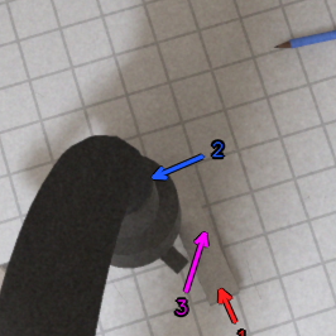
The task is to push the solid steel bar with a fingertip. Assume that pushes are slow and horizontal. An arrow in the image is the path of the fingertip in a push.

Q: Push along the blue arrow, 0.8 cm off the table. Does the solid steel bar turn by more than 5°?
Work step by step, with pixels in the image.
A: The push goes from [201, 156] to [154, 177].
In the image, it goes mostly left.
The center of mass is at [193, 229].
The push's line passes above the center of mass.
Pushing left, above the center of mass, turns it counterclockwise.
Answer: Yes
